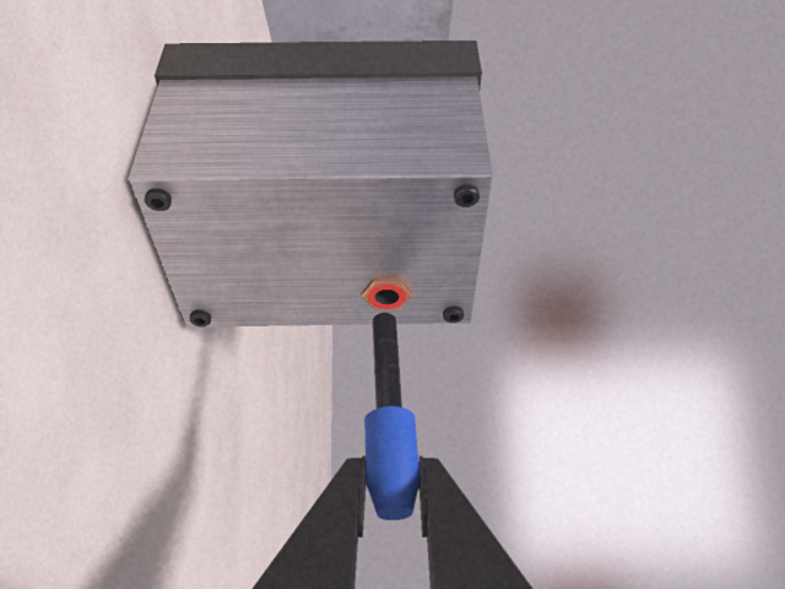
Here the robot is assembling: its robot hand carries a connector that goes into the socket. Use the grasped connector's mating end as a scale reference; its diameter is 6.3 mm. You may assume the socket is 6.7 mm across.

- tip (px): [384, 317]
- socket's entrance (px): [386, 297]
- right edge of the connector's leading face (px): [392, 317]
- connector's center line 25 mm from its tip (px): [388, 400]
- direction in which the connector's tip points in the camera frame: [-0.05, -0.78, 0.62]
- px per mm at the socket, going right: 3.7
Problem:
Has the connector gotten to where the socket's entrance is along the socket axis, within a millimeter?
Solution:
no
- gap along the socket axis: 7.1 mm
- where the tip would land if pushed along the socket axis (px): [383, 296]
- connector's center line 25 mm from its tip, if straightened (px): [385, 400]
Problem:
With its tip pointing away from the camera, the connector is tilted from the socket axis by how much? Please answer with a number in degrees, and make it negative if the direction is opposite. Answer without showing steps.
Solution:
0
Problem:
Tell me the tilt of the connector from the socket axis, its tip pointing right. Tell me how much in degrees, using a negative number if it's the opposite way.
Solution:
-2
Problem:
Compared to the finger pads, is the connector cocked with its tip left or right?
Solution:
left
